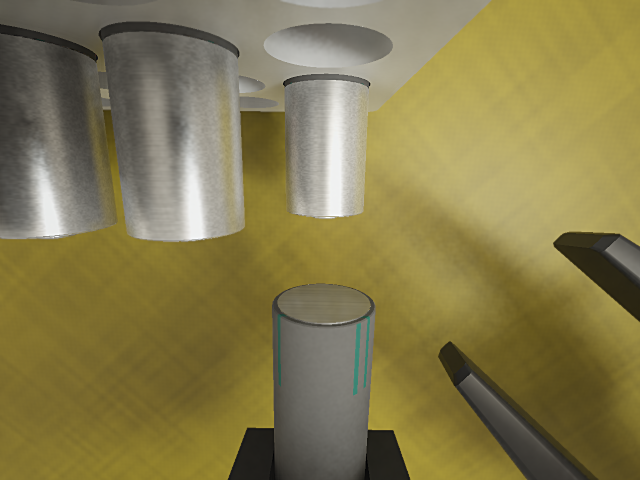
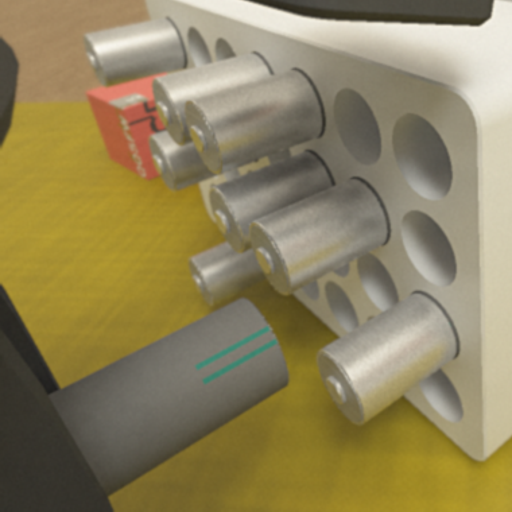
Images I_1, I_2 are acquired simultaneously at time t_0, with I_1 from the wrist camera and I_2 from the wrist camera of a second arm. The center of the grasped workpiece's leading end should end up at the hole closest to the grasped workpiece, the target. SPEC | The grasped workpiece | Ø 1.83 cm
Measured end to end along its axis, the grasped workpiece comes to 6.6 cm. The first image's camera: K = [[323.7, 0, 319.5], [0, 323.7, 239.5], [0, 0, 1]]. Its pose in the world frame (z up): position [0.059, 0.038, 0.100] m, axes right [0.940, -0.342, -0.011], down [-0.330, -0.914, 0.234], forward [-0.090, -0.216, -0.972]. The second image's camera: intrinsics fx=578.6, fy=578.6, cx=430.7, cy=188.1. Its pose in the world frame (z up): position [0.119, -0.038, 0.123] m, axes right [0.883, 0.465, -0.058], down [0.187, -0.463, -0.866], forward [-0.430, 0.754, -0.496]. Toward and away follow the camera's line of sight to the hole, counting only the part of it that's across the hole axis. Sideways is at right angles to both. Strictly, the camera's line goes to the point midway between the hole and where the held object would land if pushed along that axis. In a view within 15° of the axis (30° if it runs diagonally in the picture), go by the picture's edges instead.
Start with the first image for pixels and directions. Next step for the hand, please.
It's lined up and straight, so guide it straight in.
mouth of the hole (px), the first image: (328, 49)
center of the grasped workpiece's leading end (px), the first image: (323, 300)
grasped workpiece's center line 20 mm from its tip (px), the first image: (321, 397)
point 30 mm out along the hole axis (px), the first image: (324, 245)
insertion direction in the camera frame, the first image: [0.01, -0.97, -0.23]
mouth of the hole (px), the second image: (427, 248)
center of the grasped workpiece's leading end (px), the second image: (264, 341)
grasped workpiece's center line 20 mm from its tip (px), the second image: (156, 402)
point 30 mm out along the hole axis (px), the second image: (312, 313)
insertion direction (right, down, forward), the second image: [0.75, -0.37, 0.55]
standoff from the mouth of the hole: 40.3 mm
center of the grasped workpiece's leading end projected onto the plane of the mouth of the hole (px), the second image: (427, 249)
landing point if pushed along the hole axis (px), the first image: (328, 50)
